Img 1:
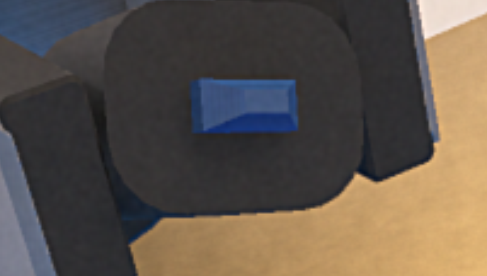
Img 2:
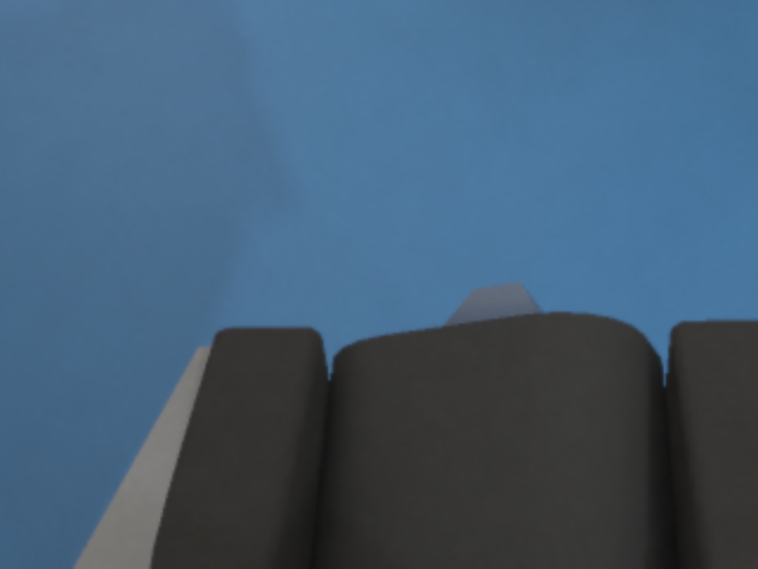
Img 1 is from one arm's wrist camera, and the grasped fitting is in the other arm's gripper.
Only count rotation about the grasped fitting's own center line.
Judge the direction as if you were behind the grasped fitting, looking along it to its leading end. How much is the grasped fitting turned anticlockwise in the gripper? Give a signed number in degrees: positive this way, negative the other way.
+19
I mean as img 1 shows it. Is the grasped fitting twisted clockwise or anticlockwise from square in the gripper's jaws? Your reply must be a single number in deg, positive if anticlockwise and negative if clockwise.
-19
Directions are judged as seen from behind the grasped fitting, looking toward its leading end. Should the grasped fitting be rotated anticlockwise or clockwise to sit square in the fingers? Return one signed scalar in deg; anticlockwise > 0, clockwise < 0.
-19
